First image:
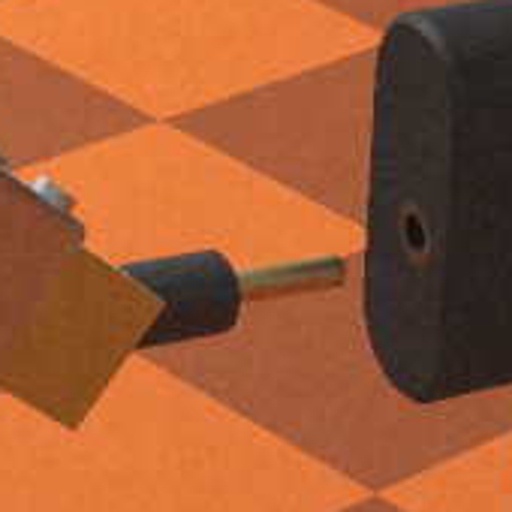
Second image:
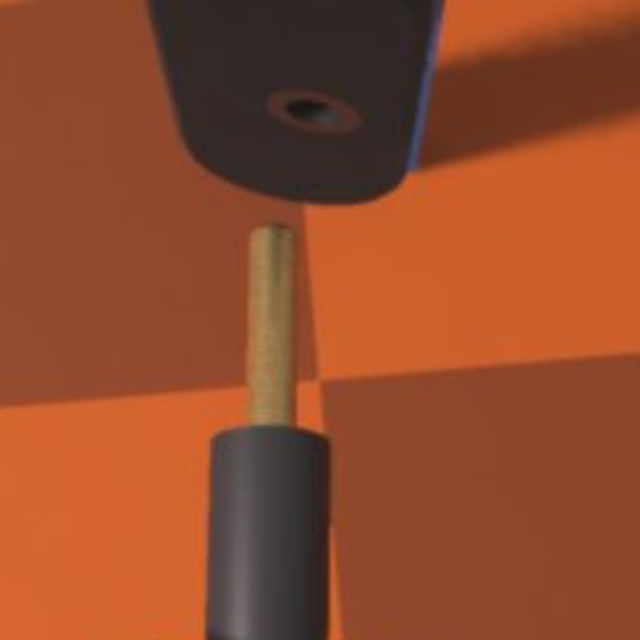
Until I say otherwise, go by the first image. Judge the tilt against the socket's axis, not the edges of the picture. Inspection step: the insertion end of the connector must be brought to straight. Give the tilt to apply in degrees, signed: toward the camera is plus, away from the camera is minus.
12°
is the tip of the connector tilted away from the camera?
yes
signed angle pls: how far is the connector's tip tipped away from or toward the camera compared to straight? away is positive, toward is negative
+12°
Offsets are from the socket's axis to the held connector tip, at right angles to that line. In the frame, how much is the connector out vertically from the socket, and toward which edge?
2 mm, toward the bottom edge
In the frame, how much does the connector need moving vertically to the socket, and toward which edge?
2 mm, toward the top edge
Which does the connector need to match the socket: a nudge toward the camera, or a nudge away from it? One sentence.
It needs a nudge toward the camera.
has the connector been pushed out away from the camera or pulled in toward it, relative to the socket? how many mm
pushed out away from the camera, 3 mm
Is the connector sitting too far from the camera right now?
Yes
